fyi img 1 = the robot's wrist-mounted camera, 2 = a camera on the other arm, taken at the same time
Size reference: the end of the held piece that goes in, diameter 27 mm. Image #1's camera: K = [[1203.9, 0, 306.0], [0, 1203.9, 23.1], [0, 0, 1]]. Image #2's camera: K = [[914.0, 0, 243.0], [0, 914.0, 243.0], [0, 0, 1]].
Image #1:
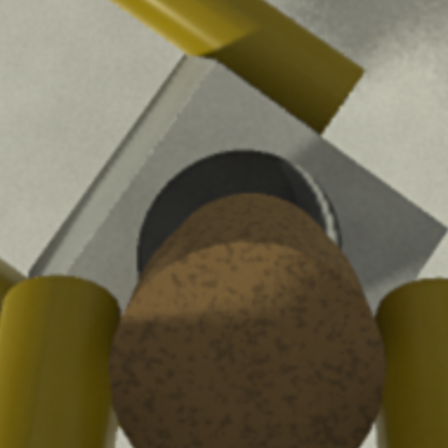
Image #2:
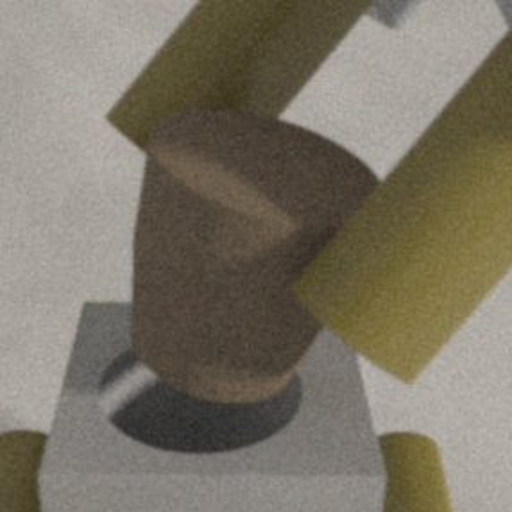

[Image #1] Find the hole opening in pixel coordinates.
(241, 254)
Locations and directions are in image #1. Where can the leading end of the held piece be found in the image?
(249, 277)
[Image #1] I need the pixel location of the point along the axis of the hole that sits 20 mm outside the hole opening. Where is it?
(271, 286)
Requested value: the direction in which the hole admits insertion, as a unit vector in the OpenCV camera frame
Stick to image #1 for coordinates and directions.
[-0.22, 0.00, 0.97]
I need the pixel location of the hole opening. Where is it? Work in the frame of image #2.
(200, 386)
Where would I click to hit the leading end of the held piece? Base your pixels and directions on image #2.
(212, 345)
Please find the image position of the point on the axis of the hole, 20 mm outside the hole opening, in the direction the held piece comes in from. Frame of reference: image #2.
(201, 254)
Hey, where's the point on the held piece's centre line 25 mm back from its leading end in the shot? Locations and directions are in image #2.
(263, 181)
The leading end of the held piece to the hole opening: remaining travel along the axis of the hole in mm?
6 mm
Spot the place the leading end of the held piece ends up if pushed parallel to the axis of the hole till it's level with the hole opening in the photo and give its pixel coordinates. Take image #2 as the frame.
(212, 381)
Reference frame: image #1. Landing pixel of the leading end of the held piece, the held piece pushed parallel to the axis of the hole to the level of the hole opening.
(241, 268)
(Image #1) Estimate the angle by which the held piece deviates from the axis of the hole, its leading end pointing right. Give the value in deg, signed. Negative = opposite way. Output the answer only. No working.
11
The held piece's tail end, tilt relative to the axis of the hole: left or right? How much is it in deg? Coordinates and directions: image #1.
left, 11°
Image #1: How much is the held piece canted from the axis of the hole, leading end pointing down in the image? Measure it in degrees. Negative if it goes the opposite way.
-9
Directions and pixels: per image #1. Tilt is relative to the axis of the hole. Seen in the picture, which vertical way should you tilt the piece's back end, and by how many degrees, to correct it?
Up, 9°
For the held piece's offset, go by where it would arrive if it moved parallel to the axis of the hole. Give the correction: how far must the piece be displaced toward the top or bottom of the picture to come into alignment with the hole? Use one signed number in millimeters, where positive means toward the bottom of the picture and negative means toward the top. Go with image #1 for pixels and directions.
-2 mm
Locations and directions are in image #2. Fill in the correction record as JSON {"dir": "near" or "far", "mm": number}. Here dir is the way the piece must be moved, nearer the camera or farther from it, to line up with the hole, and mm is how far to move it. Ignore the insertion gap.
{"dir": "near", "mm": 1}
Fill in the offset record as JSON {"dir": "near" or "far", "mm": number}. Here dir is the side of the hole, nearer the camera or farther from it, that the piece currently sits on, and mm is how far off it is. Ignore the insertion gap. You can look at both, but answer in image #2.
{"dir": "far", "mm": 1}
